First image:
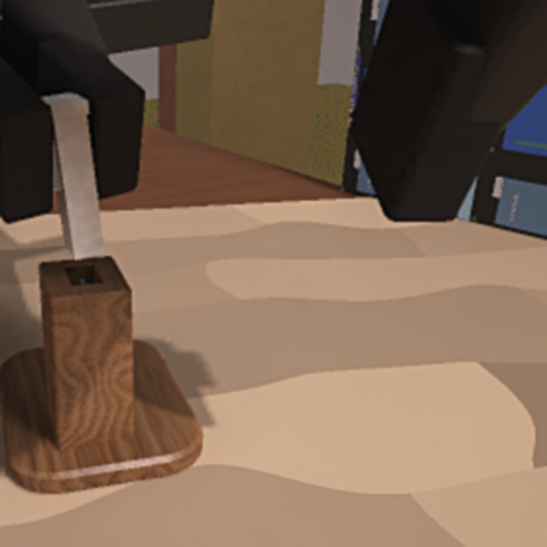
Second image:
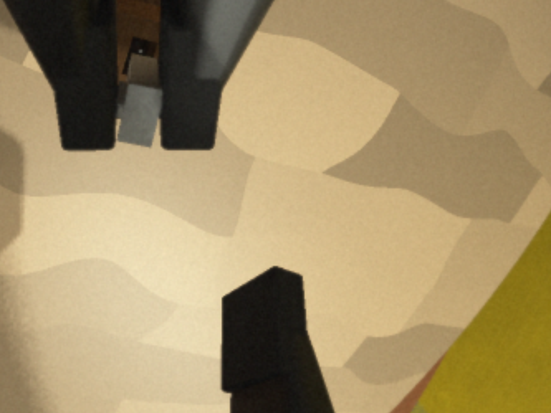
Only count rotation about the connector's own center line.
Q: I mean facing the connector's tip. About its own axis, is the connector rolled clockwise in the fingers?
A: No
